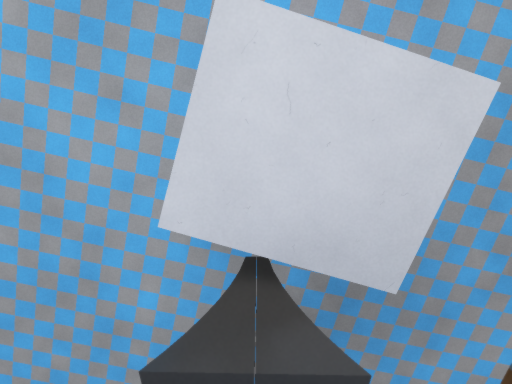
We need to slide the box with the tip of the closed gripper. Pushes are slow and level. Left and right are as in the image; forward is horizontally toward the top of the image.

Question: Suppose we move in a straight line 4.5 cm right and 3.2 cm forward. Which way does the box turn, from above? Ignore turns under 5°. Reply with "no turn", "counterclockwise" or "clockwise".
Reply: counterclockwise
